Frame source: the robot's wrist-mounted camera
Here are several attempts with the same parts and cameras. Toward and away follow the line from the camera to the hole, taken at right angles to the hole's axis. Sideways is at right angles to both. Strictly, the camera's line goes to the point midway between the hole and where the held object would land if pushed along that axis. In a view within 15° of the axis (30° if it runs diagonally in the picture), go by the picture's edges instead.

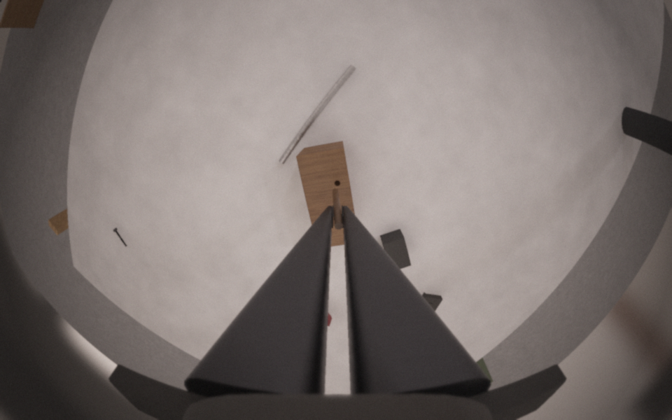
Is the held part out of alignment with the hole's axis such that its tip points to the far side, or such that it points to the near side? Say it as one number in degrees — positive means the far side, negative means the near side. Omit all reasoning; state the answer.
0
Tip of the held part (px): (335, 191)
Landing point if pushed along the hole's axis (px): (335, 187)

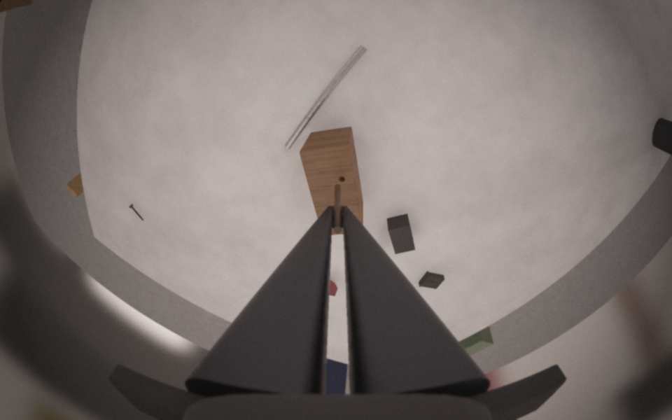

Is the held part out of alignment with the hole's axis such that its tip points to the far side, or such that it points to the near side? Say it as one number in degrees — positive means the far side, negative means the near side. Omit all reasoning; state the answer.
8
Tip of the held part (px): (337, 186)
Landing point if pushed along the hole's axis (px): (338, 181)

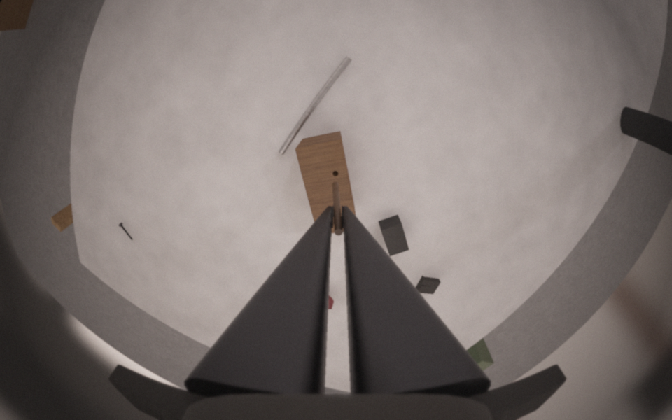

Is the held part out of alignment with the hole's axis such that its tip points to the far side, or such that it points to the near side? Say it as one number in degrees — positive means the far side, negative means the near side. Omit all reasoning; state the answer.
-5
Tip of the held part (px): (335, 184)
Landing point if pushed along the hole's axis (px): (335, 175)

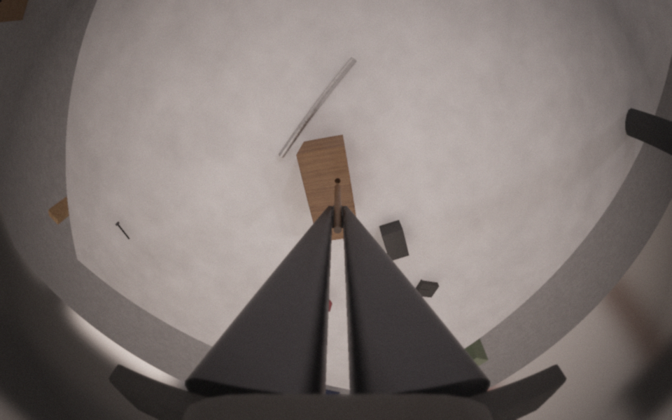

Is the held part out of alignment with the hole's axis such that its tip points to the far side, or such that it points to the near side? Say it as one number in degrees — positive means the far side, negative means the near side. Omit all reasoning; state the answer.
0
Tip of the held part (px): (337, 186)
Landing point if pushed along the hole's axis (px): (337, 180)

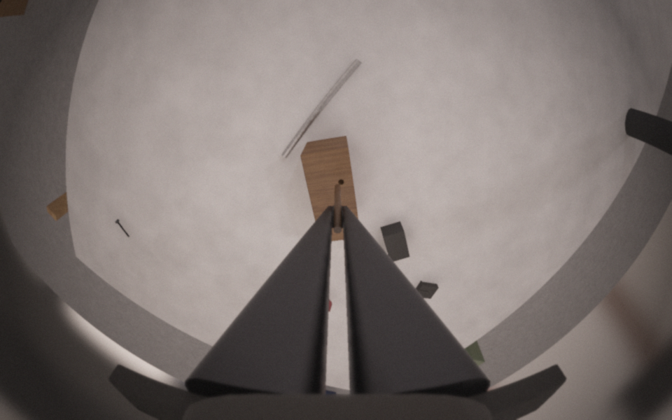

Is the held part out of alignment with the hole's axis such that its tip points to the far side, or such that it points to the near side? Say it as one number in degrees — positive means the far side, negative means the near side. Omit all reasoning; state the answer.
0
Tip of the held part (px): (337, 186)
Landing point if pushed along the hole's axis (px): (337, 180)

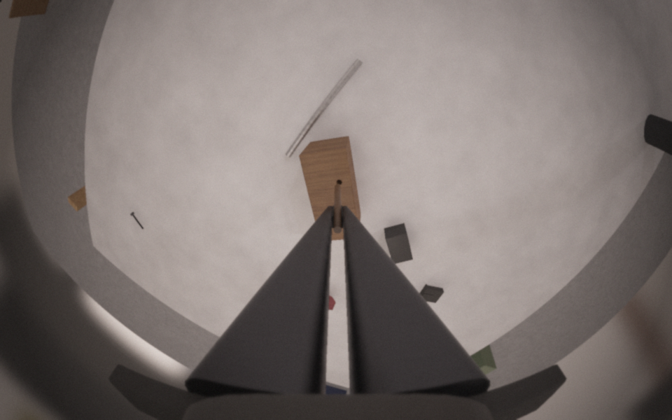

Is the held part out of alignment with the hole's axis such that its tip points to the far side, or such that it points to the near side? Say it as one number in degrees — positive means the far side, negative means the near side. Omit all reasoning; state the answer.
2
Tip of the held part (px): (337, 186)
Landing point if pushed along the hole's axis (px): (339, 180)

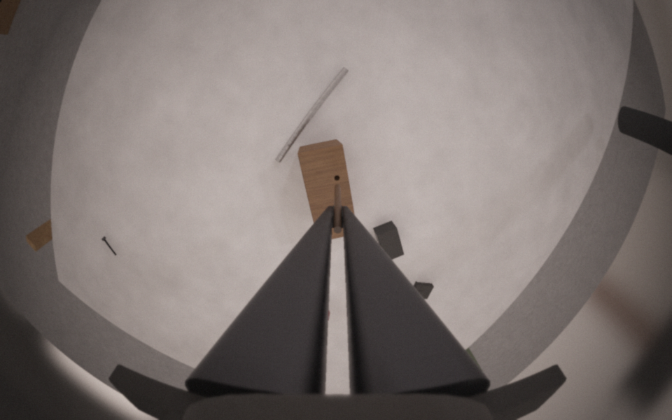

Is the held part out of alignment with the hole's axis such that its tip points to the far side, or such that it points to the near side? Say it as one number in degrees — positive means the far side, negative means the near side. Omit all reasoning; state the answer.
-4
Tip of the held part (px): (337, 186)
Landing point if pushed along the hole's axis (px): (334, 179)

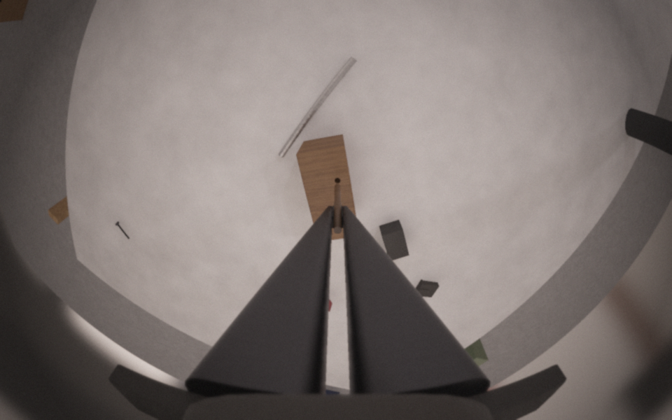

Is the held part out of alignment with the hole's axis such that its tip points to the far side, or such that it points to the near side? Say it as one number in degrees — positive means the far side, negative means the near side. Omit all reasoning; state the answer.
-1
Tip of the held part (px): (337, 186)
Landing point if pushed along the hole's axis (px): (337, 180)
